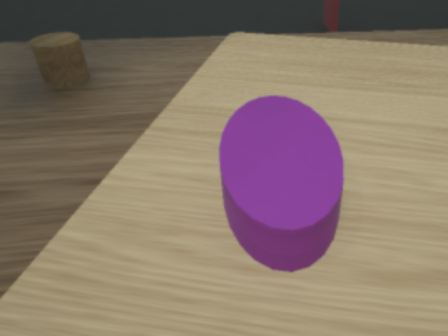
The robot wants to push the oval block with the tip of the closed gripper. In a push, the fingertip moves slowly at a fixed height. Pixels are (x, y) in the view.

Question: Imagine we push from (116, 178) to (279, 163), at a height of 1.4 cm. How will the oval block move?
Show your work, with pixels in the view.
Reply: In the view, it goes mostly right.
The center of mass is at (279, 166).
The push's line passes through the center of mass.
Pushing right, through the center of mass, slides it with almost no turn.
Answer: It slides along with almost no turn.
